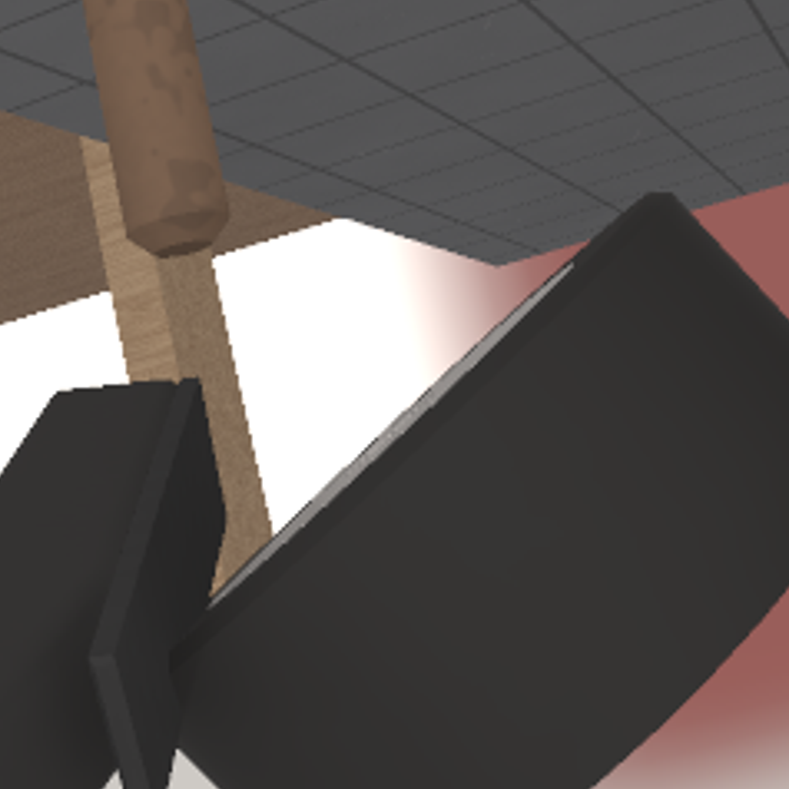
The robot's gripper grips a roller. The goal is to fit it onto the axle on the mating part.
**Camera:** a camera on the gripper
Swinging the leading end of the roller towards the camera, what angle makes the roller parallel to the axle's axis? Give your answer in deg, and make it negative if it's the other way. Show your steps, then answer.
If it were straight, the roller would be seen about 85° from end-on
It's seen about 91° from end-on
Its tail end leans 91 - 85 = 6° further from the camera, so its leading end points nearer to the camera
Answer: -6

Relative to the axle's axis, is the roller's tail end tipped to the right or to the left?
Right

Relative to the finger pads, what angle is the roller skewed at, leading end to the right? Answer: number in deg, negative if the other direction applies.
-37

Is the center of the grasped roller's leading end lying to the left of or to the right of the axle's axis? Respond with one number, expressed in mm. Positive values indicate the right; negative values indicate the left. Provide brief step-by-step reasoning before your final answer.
Leading end at [389, 434], axle at [183, 249]
Gap along the axis ≈ 11.7 mm
Pushed straight on, it lands at [343, 235]
Its miss has a component of 159.6 px to the right
Scale that way ≈ 18.06 px/mm
Offset = 159.6 / 18.06 = 8.8 mm
Answer: 8.8

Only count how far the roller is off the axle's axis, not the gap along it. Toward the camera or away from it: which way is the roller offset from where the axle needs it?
Away

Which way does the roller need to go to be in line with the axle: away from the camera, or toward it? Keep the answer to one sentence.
It needs to go toward the camera.

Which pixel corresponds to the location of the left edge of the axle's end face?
[154, 255]

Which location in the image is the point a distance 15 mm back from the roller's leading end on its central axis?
[573, 626]

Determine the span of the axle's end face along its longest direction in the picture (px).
60 px

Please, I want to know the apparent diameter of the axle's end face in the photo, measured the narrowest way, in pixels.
13 px

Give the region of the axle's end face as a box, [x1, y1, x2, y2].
[154, 240, 212, 257]

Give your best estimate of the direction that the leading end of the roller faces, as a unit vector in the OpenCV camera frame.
[-0.68, -0.73, -0.04]

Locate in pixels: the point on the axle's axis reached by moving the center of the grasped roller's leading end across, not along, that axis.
[229, 462]

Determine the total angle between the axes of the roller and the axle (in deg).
31°
